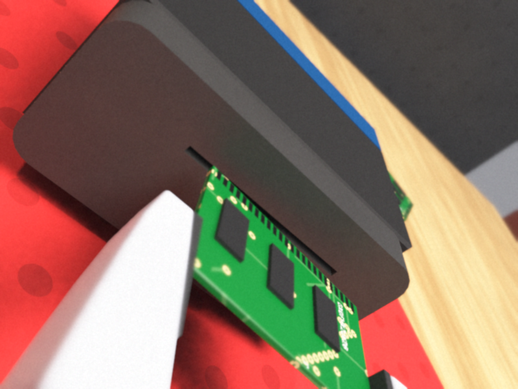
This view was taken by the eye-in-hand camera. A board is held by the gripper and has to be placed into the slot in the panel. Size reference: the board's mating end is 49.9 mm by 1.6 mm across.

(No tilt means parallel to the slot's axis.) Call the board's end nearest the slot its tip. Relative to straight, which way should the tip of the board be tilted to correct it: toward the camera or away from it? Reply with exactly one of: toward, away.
toward
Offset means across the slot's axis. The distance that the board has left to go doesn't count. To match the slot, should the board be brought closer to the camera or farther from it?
Closer
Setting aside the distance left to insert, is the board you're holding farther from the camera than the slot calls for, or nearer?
Farther
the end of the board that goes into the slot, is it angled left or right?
right
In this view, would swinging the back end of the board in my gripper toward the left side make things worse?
Yes
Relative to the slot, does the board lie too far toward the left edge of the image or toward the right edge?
It lies too far toward the right edge.
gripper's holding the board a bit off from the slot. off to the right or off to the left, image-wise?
to the right
